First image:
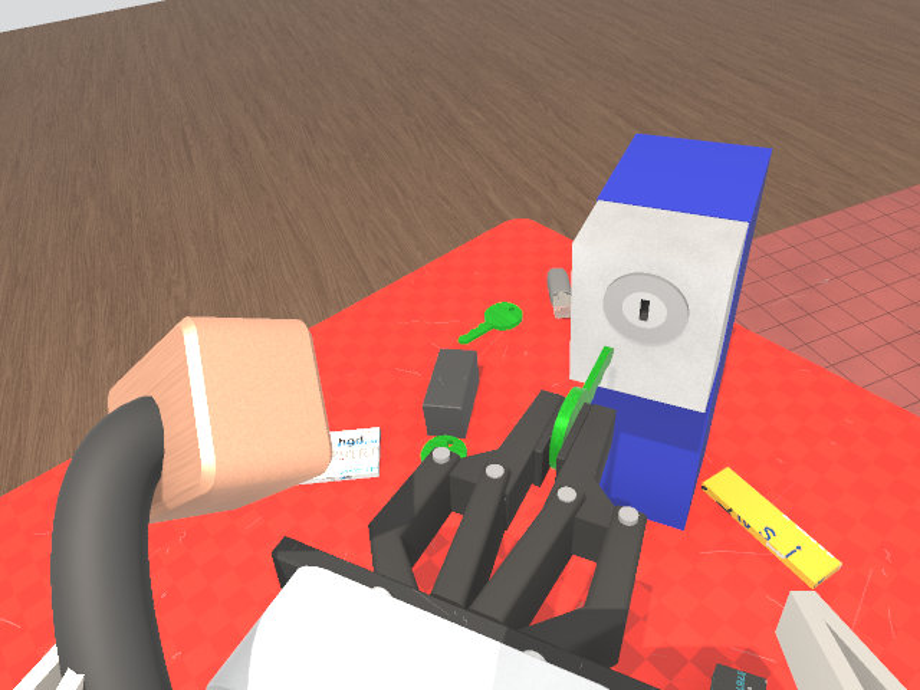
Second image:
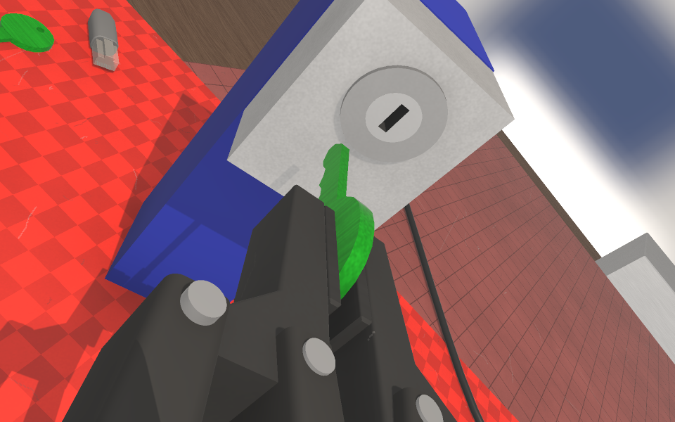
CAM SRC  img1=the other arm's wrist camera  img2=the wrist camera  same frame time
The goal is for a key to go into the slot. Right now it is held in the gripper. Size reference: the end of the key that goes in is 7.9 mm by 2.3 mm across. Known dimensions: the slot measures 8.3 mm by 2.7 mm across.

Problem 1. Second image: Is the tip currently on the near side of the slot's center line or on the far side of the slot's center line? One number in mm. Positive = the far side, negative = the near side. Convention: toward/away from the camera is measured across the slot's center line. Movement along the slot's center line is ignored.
3.7
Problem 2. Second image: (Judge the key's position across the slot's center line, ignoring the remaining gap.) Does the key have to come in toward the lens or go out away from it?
in
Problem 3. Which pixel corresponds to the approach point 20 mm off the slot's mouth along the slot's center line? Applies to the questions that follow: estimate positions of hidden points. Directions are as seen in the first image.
(627, 351)
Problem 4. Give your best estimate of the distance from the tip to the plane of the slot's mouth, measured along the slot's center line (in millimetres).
7.6
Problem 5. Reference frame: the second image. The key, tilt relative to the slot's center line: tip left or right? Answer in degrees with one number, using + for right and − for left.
1
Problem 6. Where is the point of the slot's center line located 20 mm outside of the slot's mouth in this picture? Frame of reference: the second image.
(398, 166)
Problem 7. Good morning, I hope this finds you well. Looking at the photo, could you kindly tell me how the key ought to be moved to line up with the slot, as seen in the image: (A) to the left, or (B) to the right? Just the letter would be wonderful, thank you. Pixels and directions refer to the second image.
B
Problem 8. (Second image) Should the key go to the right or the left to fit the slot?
It should go to the right.
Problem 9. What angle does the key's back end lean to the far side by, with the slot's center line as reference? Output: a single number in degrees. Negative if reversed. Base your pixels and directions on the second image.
-1
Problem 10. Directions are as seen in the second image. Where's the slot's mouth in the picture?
(393, 118)
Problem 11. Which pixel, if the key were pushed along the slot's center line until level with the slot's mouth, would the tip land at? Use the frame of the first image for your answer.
(616, 335)
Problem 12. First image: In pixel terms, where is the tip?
(610, 350)
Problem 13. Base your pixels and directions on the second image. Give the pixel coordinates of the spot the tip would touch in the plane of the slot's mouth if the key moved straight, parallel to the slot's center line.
(336, 132)
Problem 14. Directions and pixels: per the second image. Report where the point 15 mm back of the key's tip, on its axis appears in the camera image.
(331, 187)
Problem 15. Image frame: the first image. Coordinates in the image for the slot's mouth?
(644, 310)
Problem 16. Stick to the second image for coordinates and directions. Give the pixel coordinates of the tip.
(335, 149)
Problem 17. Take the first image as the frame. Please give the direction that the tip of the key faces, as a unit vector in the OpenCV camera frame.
[0.46, -0.62, 0.64]
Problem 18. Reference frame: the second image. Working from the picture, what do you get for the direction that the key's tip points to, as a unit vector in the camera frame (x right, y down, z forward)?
[0.06, -0.64, 0.77]
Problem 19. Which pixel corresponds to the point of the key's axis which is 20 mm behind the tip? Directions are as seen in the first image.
(588, 391)
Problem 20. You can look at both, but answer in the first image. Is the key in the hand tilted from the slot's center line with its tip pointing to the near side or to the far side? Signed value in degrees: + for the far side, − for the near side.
0
